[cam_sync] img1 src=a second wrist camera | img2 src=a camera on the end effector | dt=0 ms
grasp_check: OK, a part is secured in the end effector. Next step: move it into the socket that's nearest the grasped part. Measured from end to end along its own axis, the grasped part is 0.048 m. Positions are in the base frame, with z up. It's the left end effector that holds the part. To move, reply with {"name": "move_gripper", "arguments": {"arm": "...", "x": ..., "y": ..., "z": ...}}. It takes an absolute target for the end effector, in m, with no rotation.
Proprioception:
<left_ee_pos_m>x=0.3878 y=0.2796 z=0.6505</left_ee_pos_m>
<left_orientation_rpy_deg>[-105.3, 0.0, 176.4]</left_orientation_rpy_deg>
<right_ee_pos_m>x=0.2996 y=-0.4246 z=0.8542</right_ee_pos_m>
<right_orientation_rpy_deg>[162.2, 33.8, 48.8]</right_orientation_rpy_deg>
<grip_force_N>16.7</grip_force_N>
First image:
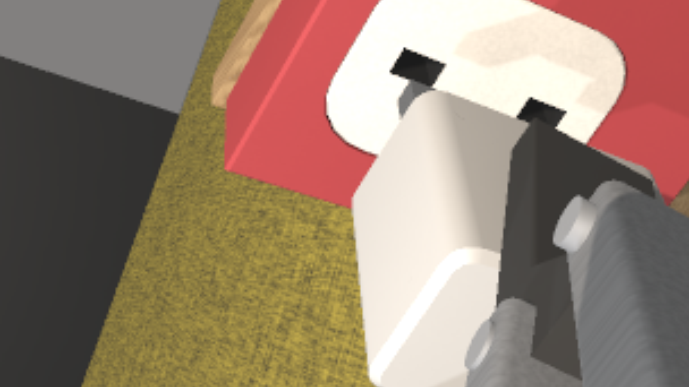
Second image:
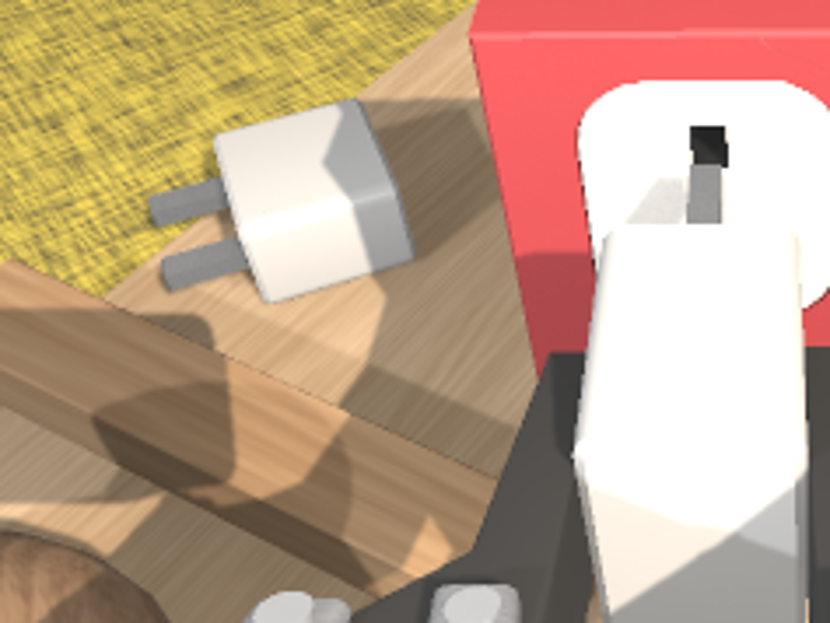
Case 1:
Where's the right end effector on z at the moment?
0.8542

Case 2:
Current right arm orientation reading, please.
[162.2, 33.8, 48.8]

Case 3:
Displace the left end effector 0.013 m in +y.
{"name": "move_gripper", "arguments": {"arm": "left", "x": 0.3878, "y": 0.2926, "z": 0.6505}}
